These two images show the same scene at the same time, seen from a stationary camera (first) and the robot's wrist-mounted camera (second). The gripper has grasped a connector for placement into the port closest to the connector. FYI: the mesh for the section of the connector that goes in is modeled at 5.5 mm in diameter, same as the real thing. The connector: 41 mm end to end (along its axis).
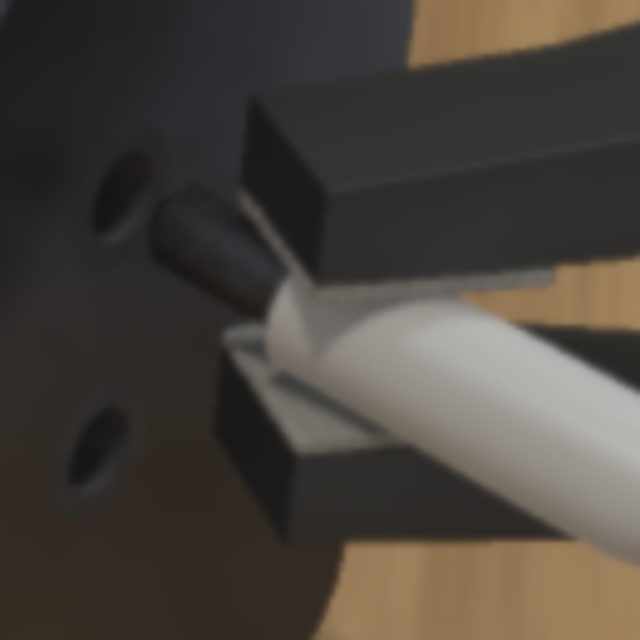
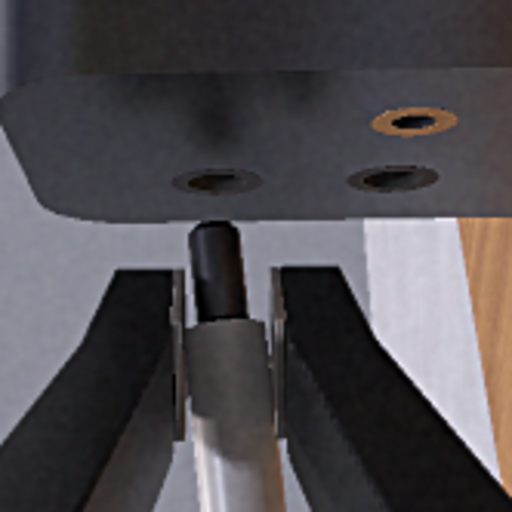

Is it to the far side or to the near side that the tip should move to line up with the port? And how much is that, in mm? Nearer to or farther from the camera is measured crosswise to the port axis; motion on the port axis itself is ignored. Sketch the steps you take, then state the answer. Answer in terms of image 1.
Image 1: tip at (167, 219), port at (122, 196)
Image 2: tip at (212, 225), port at (217, 182)
Let g be the gap along the axis, d the offset away from image 1's camera, and s the offset downward in image 1
s ≈ 0.1 mm
In image 1 it looks 3.1 mm out along the axis: 0.85 g + 0.52 d = 3.1
In image 2 it looks 4.5 mm out along the axis: 0.96 g - 0.24 d + 0.15 s = 4.5
Solving: g = 4.4 mm, d = -1.2 mm
So: 1.2 mm to the far side

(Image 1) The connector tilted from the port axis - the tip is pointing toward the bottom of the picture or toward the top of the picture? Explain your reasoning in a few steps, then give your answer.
Tip at (167, 219)
30 mm back along its center line: (582, 452)
If it were straight, that would be at (595, 408)
The difference has a component of 45.2 px toward the bottom of the picture
At about 17.98 px/mm, that's 45.2 / 17.98 = 2.5 mm
Its back end leans asin(2.5 / 30) = 5° that way, so its tip points toward the top of the picture
So: Up
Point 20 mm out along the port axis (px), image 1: (391, 315)
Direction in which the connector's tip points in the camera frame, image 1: [-0.73, -0.40, 0.56]
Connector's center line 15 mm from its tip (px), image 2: (228, 365)
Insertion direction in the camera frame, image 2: [-0.02, -0.98, 0.19]
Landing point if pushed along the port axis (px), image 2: (212, 185)
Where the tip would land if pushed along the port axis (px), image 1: (111, 194)

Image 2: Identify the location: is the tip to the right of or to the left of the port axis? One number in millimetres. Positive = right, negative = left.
-0.6

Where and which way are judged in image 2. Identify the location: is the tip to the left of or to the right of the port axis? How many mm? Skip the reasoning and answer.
0.6 mm left

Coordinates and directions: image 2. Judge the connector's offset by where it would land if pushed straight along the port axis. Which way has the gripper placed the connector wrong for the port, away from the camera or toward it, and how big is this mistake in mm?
Away from the camera, 1.2 mm.
